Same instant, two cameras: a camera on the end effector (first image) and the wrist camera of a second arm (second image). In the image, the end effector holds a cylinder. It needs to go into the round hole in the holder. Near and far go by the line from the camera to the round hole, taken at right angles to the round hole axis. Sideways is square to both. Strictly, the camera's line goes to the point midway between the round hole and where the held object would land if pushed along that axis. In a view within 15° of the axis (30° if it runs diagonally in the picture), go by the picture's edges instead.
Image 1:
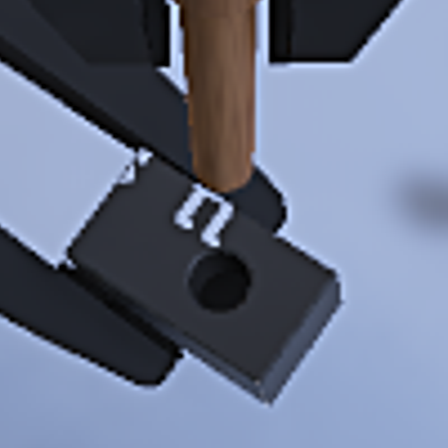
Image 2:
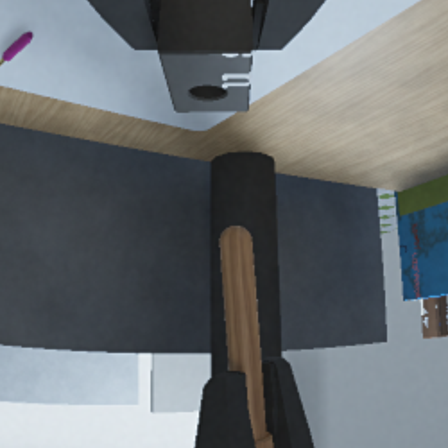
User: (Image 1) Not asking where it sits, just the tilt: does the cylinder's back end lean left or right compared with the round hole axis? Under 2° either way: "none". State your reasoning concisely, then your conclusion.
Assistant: Tip at (223, 172)
30 mm back along its center line: (219, 54)
If it were straight, that would be at (186, 58)
The difference has a component of 32.7 px right
At about 10.91 px/mm, that's 32.7 / 10.91 = 3.0 mm
Its back end leans asin(3.0 / 30) = 6° that way, so its tip points left
Final answer: Right
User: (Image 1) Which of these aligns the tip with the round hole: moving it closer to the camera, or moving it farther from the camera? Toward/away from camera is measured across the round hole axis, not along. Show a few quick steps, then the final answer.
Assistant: Image 1: tip at (223, 172), round hole at (219, 280)
Image 2: tip at (234, 225), round hole at (207, 93)
Let g be the gap along the axis, d the offset away from image 1's camera, and s the offset to the right in image 1
s ≈ 5.2 mm
In image 1 it looks 10.9 mm out along the axis: 0.3 g + 0.95 d - 0.05 s = 10.9
In image 2 it looks 27.5 mm out along the axis: 0.92 g - 0.32 d + 0.2 s = 27.5
Solving: g = 29.6 mm, d = 2.4 mm
Final answer: Closer
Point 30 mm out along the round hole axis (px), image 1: (186, 207)
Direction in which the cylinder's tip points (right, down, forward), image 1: [-0.02, 0.35, 0.93]
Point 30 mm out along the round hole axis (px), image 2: (206, 228)
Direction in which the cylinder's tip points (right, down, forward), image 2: [-0.07, -0.96, 0.28]
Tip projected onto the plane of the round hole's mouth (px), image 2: (233, 94)
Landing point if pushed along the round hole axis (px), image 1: (249, 248)
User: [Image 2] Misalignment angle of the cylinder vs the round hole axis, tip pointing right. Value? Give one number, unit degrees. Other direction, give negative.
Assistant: -4
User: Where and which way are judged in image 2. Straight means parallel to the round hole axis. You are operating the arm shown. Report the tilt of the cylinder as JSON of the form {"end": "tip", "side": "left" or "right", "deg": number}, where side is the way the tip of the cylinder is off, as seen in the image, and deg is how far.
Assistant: {"end": "tip", "side": "left", "deg": 4}
